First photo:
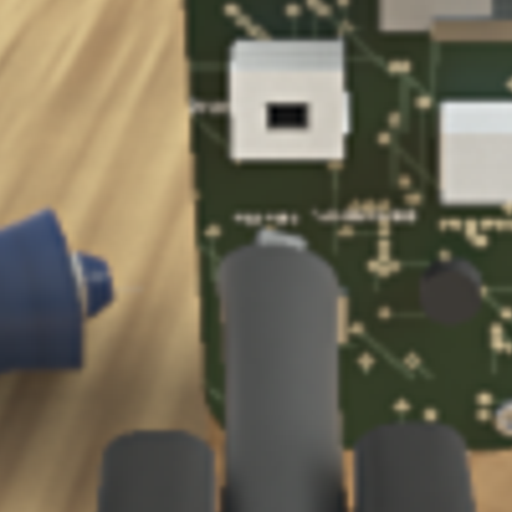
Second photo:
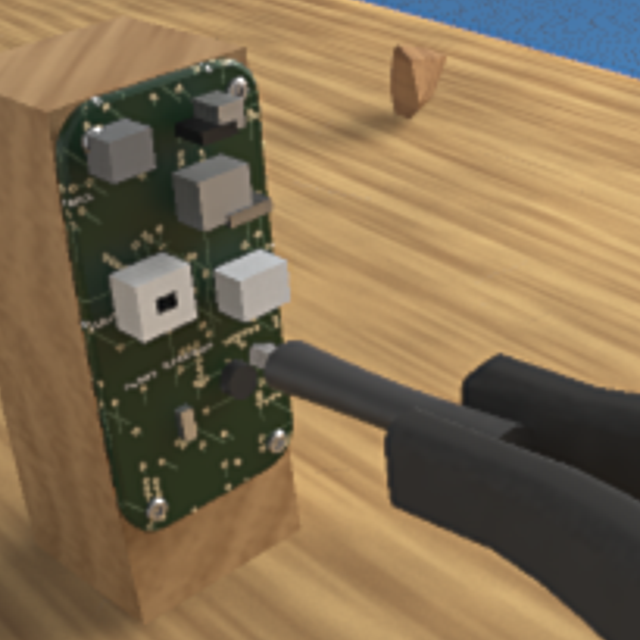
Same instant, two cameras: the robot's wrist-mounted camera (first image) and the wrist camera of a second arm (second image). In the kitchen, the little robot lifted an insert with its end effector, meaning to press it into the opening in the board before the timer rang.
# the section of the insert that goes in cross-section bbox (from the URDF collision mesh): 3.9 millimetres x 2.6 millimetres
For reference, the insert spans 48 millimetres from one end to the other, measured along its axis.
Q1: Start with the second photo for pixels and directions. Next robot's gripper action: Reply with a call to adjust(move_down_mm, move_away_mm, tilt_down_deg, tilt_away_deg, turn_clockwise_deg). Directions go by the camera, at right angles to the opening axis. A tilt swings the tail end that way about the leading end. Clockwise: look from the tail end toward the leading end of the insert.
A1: adjust(-0.8, -0.9, 2, -3, -19)

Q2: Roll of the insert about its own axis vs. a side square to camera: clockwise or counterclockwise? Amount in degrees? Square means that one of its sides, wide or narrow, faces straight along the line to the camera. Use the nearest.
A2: Unclear from this view: probably between 1° counterclockwise and 40° counterclockwise. I'd look again from closer, or from another side.

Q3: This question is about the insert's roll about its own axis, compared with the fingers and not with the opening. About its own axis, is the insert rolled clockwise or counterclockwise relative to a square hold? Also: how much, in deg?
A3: Can't tell exactly from this view: probably between 27° clockwise and 4° counterclockwise. I'd look again from closer, or from another side.
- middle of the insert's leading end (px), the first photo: (277, 245)
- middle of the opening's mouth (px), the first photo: (287, 116)
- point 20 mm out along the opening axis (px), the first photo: (276, 216)
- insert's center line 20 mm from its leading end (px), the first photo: (281, 372)
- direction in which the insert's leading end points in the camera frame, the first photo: [-0.01, -0.50, 0.87]
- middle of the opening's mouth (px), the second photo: (166, 303)
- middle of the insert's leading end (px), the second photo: (258, 353)
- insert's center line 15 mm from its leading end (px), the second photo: (330, 382)
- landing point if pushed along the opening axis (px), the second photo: (168, 309)
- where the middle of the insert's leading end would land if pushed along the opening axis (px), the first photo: (289, 127)

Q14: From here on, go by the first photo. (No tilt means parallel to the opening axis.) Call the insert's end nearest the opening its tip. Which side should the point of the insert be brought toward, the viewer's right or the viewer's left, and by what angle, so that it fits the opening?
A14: The viewer's right, 4°

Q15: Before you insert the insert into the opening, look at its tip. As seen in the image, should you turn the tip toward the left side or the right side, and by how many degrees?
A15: The right side, 4 degrees
